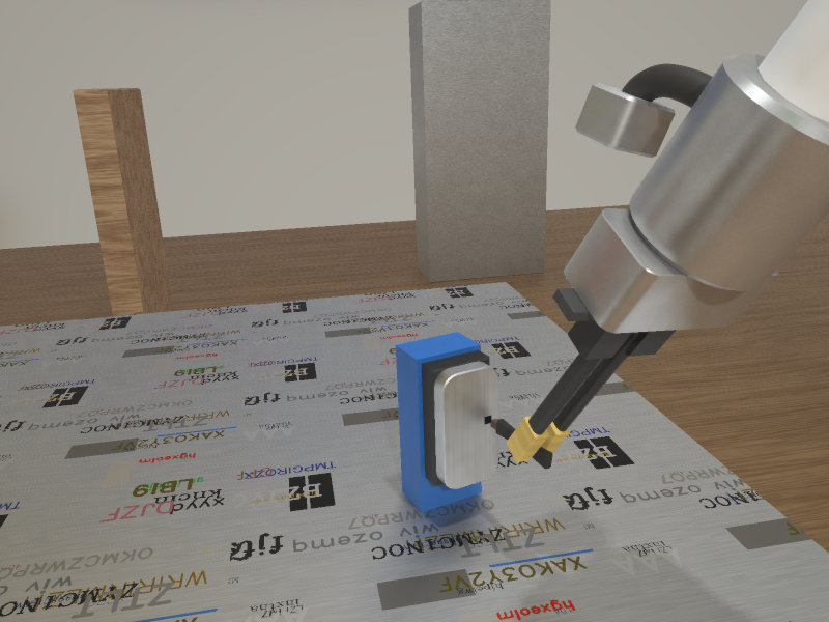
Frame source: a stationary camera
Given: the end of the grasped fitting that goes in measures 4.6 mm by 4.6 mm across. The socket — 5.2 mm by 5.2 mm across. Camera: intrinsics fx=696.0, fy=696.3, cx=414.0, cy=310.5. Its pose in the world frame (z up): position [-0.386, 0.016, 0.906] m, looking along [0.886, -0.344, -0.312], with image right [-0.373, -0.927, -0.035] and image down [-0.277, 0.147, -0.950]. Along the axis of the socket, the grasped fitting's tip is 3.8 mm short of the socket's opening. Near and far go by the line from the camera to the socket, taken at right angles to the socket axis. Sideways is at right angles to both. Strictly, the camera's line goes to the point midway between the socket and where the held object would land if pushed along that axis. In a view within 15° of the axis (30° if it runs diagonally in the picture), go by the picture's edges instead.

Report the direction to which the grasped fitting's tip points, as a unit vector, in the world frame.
[0.99, 0.10, 0.00]
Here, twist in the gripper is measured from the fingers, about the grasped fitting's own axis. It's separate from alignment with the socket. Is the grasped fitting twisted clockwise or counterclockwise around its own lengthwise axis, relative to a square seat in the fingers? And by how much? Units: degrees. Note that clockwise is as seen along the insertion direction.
Unclear from this view: somewhere between 29 degrees clockwise and 13 degrees counterclockwise. I'd look again from closer, or from another side.
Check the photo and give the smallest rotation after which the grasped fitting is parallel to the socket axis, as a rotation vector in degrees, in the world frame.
[0, 0, 0]
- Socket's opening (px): (488, 419)
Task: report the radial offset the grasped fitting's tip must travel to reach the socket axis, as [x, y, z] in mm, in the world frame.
[-0.1, 1.1, -0.2]
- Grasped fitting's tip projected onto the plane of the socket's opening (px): (489, 419)
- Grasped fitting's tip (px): (493, 421)
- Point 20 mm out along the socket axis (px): (507, 433)
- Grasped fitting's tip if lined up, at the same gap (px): (491, 422)
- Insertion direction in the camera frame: [-0.46, -0.26, 0.85]
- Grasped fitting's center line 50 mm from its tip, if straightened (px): (545, 458)
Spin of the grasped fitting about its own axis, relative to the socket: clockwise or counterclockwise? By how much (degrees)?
Hard to tell from this view: probably between 46 degrees clockwise and 3 degrees clockwise. A closer look or another angle would help.
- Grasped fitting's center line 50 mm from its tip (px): (545, 458)
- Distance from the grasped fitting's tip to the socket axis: 1 mm
